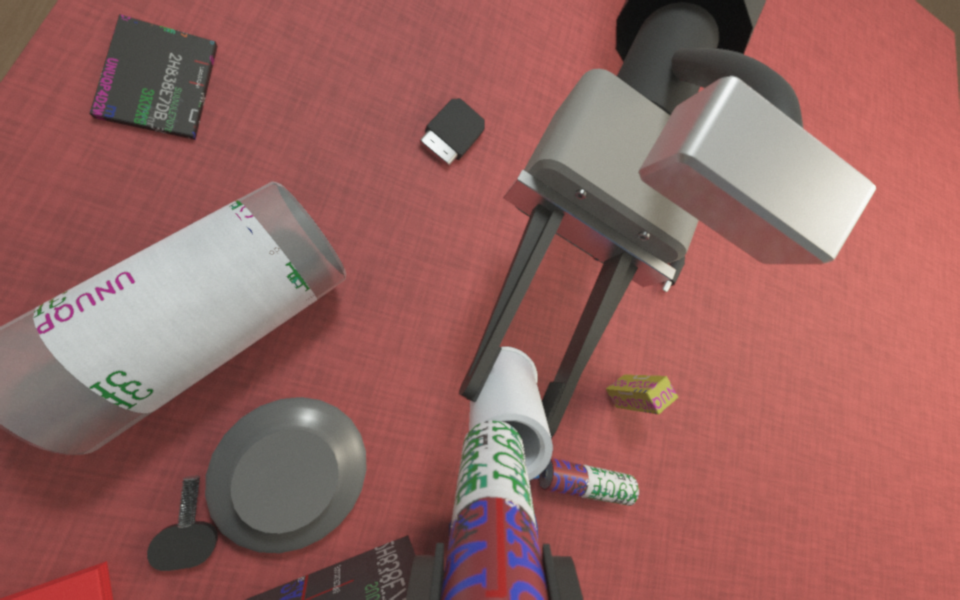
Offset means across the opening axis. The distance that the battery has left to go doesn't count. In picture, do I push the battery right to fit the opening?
Yes

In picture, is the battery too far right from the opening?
No

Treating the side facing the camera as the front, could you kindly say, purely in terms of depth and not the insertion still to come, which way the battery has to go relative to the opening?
Toward the back

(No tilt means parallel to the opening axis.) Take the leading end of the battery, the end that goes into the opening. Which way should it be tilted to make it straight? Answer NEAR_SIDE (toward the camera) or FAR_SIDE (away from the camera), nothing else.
NEAR_SIDE

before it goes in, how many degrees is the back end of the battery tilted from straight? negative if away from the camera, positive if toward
+10°
